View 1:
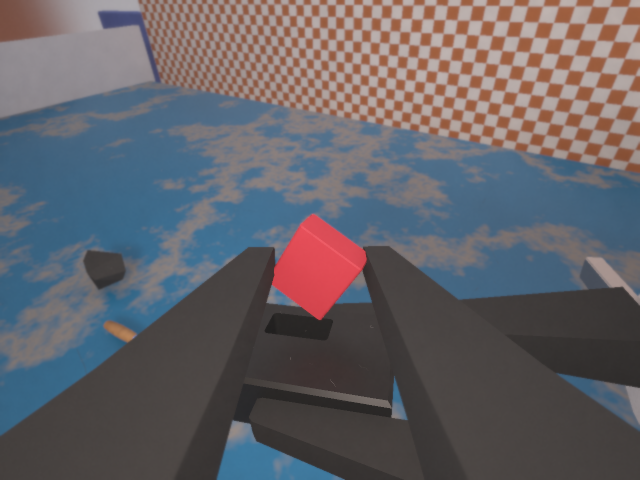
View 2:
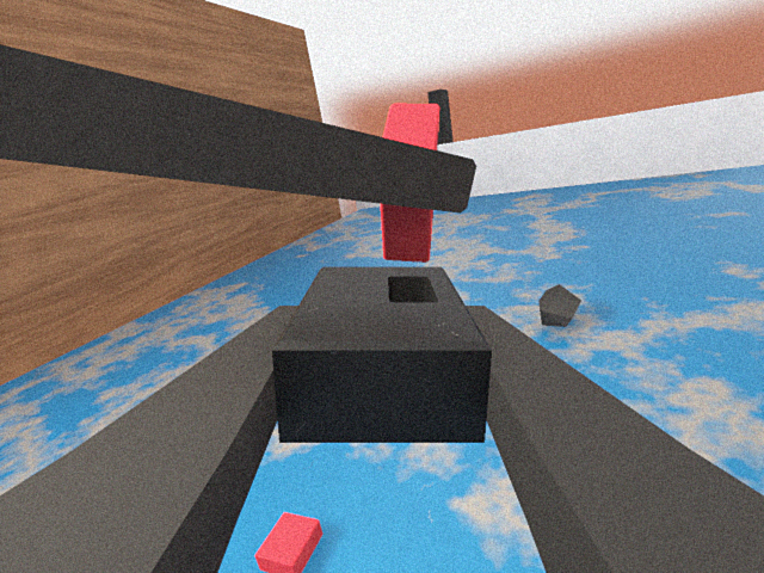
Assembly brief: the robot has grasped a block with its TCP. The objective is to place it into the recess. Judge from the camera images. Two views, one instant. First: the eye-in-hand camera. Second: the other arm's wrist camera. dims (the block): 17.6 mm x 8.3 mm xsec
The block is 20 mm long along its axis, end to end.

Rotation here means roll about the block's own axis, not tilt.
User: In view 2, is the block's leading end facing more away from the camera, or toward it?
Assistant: Away

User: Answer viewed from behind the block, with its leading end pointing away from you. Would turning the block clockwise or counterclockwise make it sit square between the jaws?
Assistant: Counterclockwise

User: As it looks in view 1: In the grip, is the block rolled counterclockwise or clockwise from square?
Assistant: Clockwise

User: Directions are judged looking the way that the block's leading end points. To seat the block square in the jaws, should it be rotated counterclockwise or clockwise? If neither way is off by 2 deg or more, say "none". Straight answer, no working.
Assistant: Counterclockwise

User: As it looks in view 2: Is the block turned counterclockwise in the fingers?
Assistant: No
